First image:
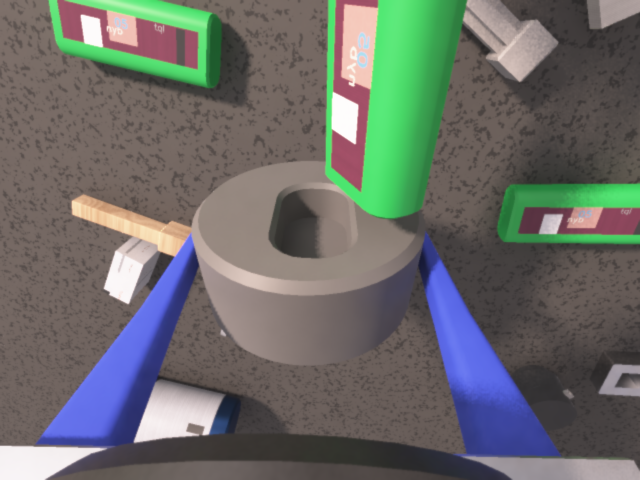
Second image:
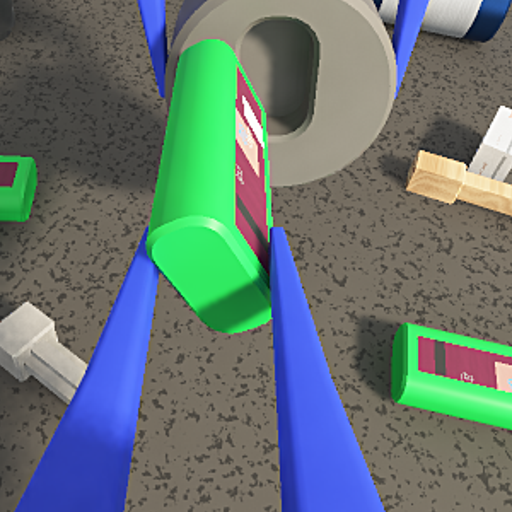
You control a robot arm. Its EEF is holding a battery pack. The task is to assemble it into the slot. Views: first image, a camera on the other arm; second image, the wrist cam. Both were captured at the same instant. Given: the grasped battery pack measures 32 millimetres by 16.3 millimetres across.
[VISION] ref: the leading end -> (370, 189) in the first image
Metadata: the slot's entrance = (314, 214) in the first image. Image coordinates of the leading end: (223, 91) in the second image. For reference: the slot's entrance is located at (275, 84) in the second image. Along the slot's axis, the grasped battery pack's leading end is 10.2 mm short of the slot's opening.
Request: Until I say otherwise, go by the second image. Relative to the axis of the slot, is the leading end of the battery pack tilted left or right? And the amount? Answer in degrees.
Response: 0°

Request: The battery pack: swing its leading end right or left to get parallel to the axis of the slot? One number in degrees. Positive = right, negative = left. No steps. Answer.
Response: 0

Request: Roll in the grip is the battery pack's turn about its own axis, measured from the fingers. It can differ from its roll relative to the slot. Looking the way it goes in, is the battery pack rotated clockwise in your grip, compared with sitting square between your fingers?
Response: No

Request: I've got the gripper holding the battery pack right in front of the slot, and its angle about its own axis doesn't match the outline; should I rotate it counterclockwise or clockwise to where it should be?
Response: Rotate it 27° clockwise.

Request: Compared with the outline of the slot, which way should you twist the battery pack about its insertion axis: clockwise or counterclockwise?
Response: Twist it clockwise.

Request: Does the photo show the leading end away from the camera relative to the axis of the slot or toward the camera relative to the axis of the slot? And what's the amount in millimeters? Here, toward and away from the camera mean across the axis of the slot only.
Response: toward, 3.5 mm

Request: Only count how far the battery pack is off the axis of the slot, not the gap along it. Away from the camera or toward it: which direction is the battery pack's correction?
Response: Away from the camera.

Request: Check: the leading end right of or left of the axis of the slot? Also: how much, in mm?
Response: left, 15.3 mm

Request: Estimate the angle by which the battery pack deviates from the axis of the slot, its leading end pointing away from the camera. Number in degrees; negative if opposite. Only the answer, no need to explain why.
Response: 0

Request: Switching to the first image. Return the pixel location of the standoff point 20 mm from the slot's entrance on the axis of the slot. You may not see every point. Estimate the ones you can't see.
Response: (314, 150)

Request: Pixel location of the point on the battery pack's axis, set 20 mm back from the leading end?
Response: (378, 115)

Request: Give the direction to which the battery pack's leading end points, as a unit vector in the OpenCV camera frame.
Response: [-0.01, 0.80, 0.61]

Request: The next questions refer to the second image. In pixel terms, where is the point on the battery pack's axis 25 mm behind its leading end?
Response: (221, 138)

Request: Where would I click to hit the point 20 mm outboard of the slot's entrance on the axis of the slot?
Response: (278, 118)

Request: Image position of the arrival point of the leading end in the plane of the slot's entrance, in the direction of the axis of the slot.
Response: (224, 74)

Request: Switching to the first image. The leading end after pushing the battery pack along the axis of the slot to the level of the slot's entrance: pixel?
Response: (366, 220)

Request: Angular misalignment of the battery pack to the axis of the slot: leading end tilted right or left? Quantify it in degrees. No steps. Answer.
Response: 0°
